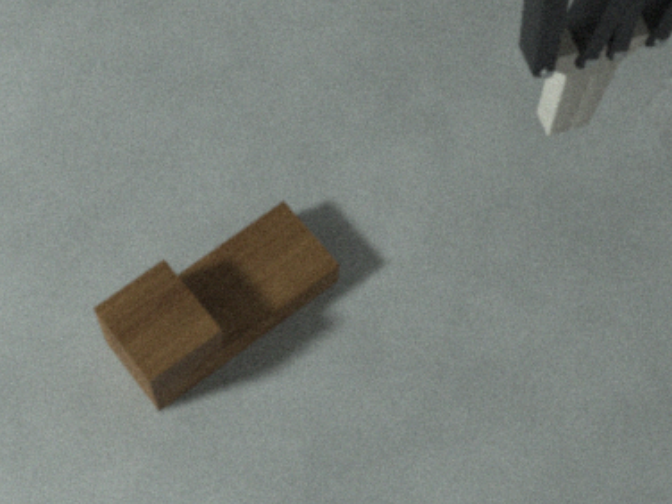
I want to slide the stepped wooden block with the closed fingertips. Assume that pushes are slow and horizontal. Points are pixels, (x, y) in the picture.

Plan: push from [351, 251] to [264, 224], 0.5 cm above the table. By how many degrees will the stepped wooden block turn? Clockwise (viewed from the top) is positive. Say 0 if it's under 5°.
-24
